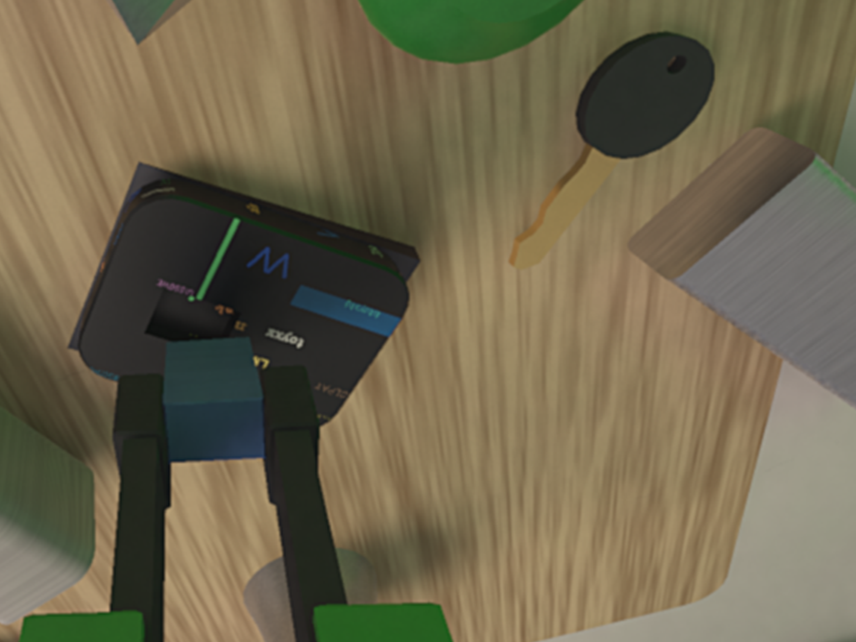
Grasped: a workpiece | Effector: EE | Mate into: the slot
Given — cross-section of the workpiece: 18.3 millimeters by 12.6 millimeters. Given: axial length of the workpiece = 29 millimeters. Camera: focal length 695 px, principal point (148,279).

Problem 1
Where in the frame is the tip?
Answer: (209,365)
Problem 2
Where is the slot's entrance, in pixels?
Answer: (192,323)
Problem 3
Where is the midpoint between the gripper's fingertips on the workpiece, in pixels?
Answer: (213,409)
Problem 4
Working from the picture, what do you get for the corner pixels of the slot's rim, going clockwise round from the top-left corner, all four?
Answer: (164,288), (241,313), (218,356), (143,333)
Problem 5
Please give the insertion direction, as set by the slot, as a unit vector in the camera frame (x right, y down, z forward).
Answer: [0.02, -0.52, 0.85]
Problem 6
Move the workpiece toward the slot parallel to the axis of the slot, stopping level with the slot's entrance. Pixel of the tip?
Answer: (207,340)
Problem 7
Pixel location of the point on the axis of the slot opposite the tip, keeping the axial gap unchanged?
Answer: (193,347)
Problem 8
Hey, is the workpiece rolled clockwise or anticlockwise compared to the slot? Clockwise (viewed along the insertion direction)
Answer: Anticlockwise
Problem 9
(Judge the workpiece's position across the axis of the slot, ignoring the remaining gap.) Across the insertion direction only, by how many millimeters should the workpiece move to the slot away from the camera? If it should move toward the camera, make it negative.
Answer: -5.3 mm
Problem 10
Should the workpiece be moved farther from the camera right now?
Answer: No
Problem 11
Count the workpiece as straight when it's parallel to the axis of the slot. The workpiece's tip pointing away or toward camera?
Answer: away
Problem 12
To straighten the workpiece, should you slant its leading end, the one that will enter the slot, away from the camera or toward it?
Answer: toward
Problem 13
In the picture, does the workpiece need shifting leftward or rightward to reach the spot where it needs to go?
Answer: It needs shifting leftward.
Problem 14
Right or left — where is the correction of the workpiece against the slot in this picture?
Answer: Left
